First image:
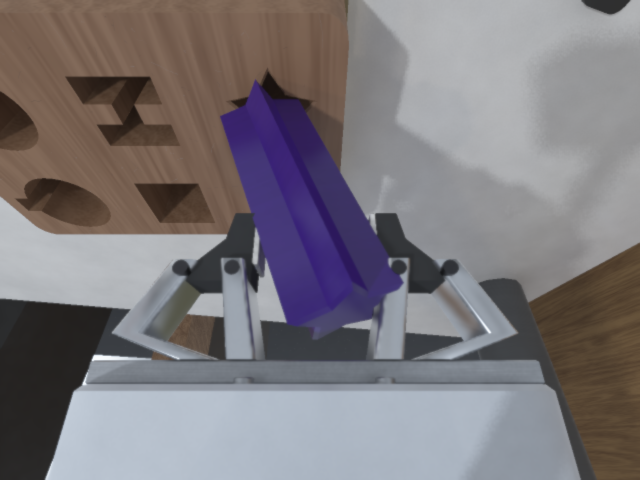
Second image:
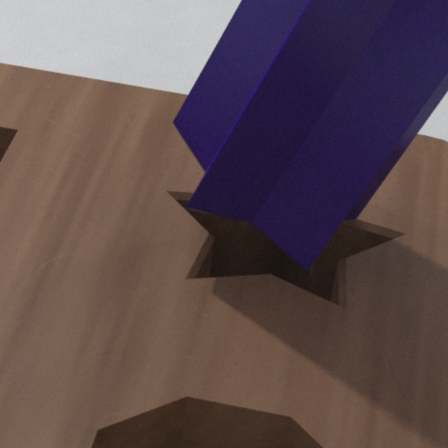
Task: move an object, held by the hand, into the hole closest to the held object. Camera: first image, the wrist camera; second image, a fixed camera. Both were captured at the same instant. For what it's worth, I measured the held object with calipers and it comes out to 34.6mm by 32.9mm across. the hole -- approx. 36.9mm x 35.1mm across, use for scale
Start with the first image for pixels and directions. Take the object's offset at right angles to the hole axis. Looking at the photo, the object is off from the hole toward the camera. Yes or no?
Yes
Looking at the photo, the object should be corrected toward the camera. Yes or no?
No
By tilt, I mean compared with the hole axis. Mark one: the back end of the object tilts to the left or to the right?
right
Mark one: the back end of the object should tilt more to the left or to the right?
left
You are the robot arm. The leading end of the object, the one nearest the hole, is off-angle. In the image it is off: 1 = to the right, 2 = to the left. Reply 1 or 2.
2
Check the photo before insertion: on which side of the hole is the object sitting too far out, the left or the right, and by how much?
The left, 5 mm
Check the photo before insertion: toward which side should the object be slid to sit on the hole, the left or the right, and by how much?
The right, 5 mm
